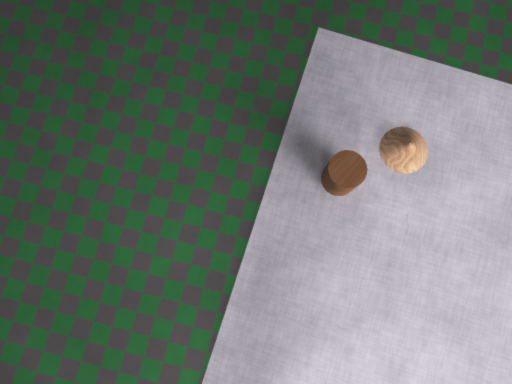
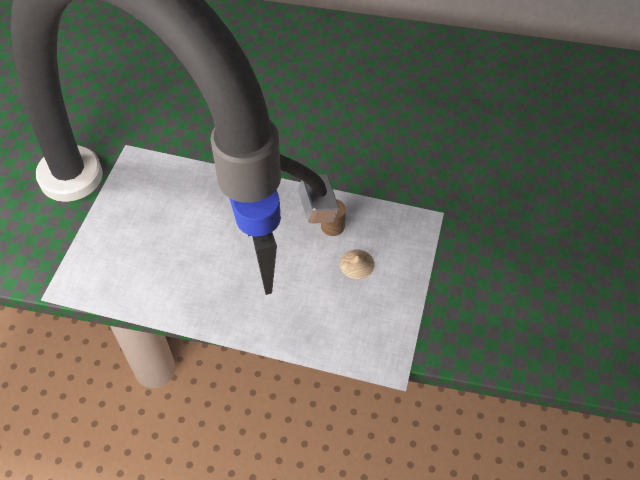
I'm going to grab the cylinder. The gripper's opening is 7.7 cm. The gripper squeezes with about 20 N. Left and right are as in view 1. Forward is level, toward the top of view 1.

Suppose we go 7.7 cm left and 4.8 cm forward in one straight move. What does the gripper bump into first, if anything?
Nothing
